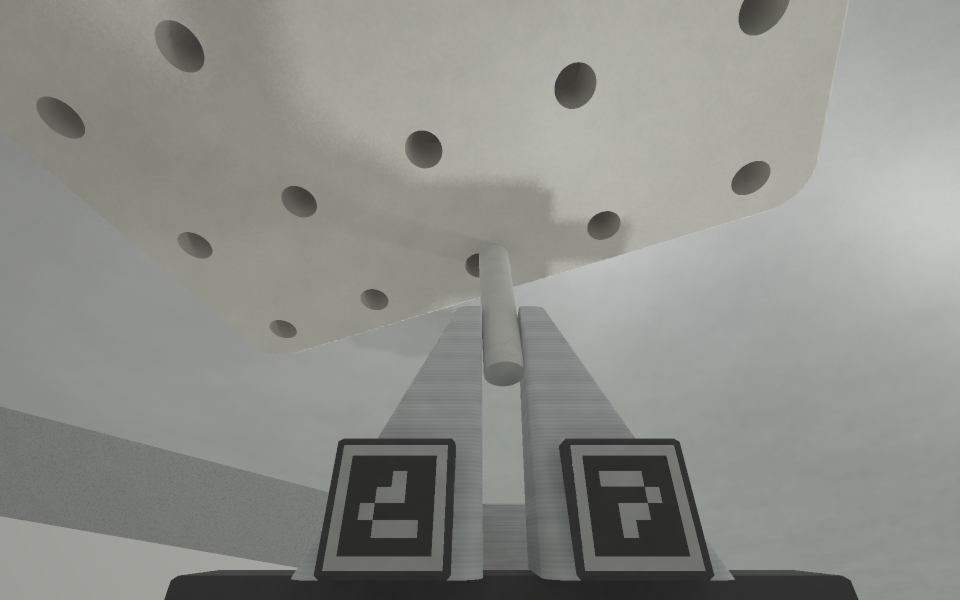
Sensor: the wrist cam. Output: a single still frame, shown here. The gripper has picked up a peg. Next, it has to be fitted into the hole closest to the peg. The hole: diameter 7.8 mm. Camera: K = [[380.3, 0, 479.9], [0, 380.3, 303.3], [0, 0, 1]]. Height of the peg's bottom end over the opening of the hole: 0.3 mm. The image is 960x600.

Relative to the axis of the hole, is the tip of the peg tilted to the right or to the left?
left

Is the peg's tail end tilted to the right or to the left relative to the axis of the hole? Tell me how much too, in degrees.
right, 2°

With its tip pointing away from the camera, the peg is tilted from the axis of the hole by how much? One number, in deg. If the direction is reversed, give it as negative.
-1

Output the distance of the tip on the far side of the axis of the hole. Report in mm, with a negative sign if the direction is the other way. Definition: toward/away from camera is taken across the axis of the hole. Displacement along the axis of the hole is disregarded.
-2.8

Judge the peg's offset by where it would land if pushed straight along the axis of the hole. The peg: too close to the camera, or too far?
Too close

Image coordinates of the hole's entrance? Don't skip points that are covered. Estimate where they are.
[480, 265]

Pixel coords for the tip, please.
[493, 257]

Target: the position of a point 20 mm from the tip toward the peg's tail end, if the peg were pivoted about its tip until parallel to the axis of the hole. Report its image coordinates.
[496, 310]

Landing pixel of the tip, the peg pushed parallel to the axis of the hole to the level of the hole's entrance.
[493, 256]

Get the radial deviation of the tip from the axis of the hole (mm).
4.5 mm
